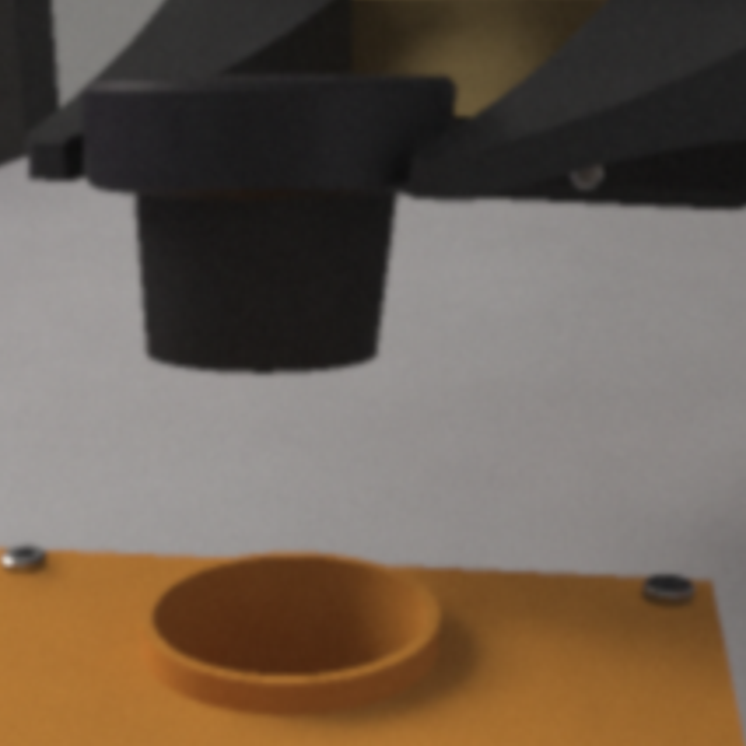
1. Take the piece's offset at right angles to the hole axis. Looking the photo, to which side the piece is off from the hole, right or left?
Left

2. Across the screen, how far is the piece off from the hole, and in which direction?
3.0 mm to the left

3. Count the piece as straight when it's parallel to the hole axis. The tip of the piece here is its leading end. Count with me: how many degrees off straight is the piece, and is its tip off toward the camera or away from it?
7 degrees, toward the camera.

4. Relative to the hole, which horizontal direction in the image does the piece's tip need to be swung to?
Right

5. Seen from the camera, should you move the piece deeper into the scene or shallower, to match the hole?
Shallower

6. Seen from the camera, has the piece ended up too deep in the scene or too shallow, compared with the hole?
Too deep

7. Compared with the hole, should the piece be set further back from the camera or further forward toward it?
Further forward
